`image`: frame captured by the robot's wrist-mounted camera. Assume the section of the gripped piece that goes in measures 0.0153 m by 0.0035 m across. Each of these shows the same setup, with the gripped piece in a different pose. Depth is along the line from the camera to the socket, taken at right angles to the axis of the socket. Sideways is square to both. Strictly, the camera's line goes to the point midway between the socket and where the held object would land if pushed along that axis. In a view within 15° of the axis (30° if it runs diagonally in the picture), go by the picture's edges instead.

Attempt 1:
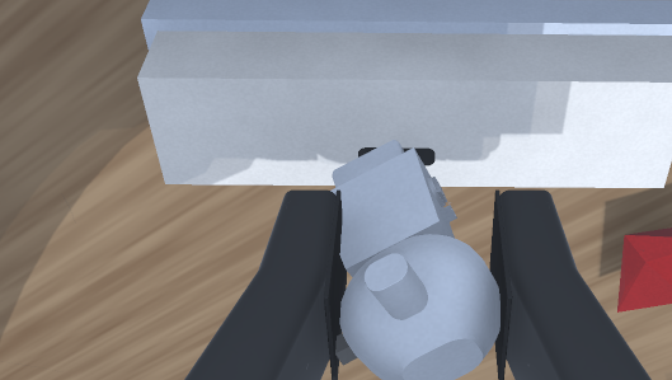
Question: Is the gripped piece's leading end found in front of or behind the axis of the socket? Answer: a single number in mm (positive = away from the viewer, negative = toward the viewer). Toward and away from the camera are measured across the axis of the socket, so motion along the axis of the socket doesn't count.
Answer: -11.9

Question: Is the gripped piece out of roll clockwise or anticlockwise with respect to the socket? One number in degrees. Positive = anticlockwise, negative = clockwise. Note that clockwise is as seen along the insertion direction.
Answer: 22
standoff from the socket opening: 13.5 mm

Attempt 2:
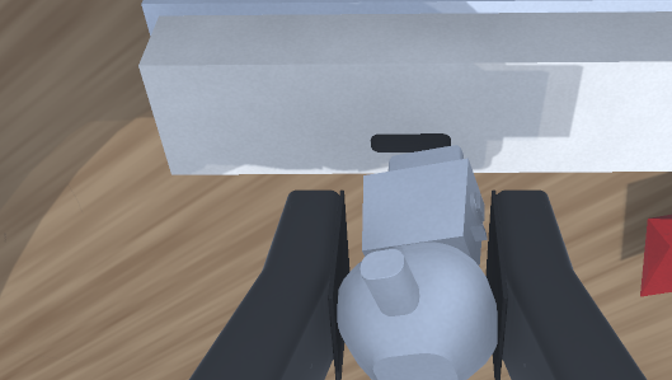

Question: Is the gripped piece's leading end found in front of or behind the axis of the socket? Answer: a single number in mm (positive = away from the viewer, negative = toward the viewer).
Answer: -5.1

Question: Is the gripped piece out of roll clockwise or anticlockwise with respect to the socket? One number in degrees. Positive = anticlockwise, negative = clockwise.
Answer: 15

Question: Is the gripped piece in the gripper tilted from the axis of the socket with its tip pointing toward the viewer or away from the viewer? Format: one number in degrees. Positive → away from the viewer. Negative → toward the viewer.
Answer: 0
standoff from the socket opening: 8.9 mm

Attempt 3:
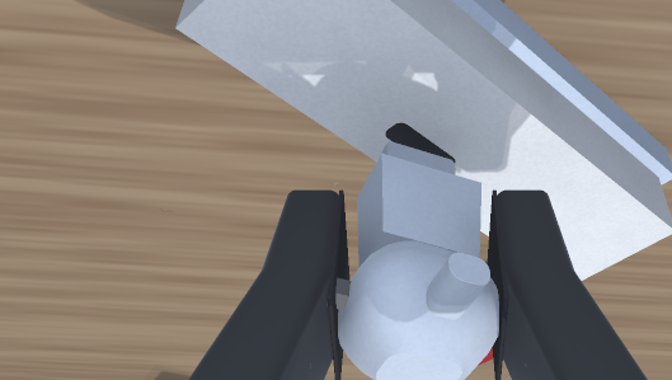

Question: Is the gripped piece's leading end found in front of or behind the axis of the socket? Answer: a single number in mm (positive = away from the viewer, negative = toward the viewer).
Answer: -0.5

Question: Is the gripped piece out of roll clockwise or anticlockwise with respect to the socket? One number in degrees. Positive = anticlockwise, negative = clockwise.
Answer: 23

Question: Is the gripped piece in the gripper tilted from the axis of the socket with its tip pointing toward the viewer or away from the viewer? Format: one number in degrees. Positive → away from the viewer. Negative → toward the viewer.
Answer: 1
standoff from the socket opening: 2.7 mm

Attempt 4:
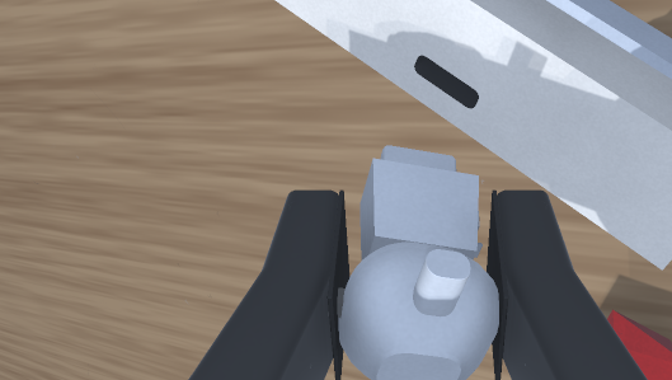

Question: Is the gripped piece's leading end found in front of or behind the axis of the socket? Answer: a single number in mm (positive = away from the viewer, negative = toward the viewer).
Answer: -2.8

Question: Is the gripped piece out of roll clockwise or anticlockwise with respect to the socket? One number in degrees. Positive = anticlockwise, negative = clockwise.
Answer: 5

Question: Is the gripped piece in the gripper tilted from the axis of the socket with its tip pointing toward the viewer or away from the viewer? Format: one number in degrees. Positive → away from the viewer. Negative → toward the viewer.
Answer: 12
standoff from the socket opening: 25.3 mm

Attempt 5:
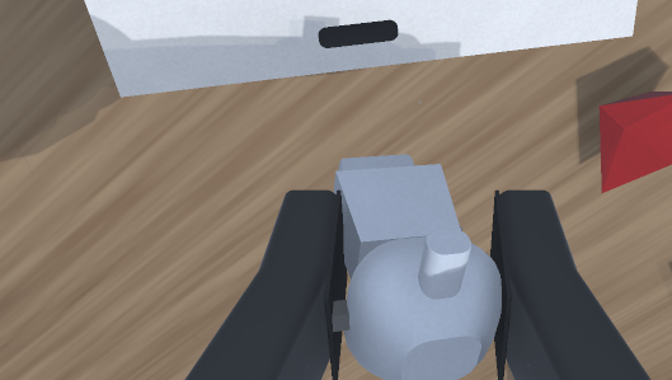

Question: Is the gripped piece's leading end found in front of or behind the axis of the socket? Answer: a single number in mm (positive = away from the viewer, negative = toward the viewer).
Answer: 14.1

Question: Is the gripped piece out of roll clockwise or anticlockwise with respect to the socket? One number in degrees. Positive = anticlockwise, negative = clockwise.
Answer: -12

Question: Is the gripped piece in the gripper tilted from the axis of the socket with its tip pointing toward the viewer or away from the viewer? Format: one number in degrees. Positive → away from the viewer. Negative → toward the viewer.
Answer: 2
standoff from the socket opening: 25.7 mm

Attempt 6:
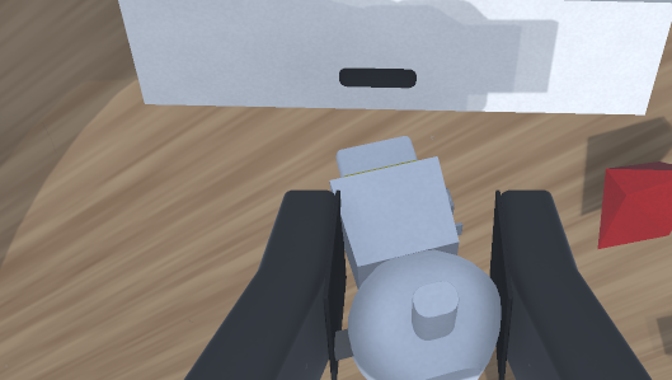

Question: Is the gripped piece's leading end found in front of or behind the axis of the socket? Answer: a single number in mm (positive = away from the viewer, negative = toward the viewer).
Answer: -2.6

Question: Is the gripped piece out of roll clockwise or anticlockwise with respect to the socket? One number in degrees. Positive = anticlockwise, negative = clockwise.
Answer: 2

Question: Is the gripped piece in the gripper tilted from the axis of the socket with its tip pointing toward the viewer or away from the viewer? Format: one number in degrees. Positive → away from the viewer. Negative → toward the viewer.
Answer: -11
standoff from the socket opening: 24.6 mm

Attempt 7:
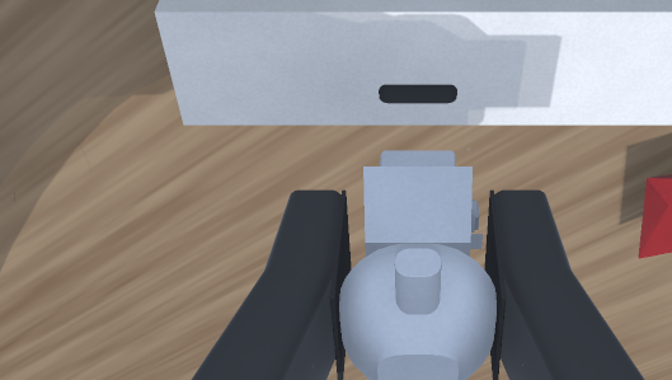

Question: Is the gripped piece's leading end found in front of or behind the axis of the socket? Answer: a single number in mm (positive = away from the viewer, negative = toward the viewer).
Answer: 0.0

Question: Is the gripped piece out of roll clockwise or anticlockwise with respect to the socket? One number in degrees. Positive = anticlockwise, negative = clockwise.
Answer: 0

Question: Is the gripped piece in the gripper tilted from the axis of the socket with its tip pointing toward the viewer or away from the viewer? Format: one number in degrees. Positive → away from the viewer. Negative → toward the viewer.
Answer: 0
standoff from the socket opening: 19.3 mm

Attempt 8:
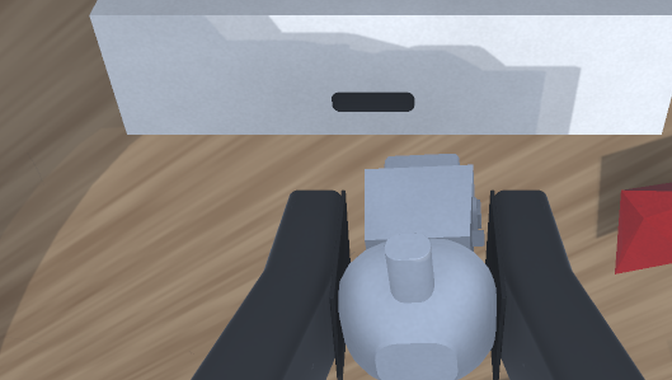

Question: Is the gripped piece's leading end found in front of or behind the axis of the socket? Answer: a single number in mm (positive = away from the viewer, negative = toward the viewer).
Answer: 6.3

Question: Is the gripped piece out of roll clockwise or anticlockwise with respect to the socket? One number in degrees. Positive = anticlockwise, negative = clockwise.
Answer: 5

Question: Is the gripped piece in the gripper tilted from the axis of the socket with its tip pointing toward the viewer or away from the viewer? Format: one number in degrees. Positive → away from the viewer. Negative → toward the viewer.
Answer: 4
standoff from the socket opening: 10.7 mm
